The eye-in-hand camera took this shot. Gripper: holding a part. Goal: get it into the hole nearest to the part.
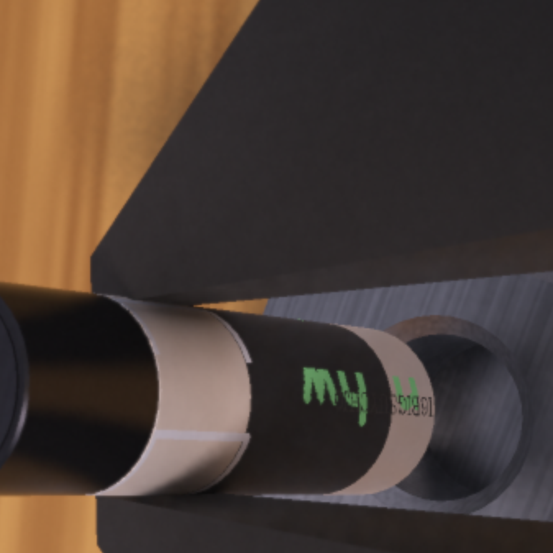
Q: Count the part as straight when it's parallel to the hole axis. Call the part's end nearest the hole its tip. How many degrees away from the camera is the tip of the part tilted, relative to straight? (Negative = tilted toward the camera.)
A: -8°
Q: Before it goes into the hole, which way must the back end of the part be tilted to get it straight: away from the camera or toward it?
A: The back end must be tilted 8° toward the camera.
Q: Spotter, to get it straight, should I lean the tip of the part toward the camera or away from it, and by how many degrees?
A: Away from the camera, 8°
